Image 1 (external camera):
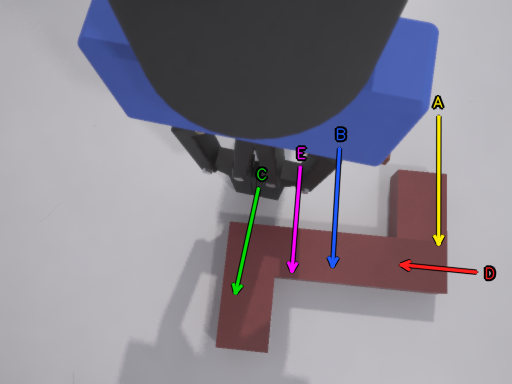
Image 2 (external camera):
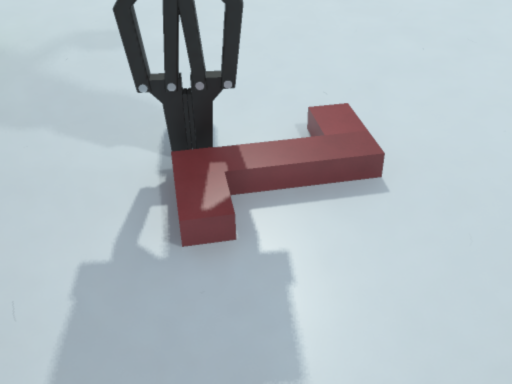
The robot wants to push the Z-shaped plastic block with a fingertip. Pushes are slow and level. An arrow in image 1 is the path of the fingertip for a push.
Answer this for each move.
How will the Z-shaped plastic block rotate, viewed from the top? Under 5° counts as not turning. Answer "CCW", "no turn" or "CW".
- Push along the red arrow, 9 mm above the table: no turn
